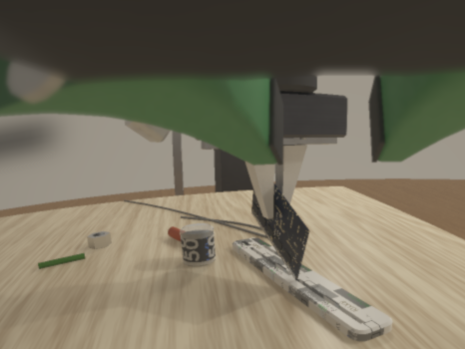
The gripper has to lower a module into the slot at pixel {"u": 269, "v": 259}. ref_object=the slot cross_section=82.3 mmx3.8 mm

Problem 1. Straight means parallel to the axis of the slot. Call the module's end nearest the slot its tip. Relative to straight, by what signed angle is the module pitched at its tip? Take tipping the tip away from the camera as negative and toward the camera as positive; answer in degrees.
-33°
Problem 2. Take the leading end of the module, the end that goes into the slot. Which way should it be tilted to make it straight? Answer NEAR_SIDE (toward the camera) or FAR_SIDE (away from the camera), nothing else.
NEAR_SIDE
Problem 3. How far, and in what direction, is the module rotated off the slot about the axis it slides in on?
3 degrees counterclockwise
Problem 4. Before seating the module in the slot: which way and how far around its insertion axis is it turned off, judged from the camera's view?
counterclockwise 3°
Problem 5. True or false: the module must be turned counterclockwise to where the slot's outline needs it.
False
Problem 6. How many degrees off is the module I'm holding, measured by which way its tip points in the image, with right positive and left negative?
-6°
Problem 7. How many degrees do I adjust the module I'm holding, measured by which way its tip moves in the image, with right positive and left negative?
6°
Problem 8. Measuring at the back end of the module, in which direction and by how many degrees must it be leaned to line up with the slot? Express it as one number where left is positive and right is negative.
+6°
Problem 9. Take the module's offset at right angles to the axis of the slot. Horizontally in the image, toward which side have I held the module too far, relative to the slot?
The right.
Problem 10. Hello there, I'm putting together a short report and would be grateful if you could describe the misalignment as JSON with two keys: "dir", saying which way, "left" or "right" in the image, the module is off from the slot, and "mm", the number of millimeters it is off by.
{"dir": "right", "mm": 4}
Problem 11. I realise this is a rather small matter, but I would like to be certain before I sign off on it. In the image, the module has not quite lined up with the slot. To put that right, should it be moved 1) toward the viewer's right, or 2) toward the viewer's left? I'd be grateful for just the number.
2
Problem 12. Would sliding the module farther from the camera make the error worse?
No
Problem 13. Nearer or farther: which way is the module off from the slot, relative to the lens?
Nearer
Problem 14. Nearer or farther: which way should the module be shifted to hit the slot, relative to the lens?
Farther
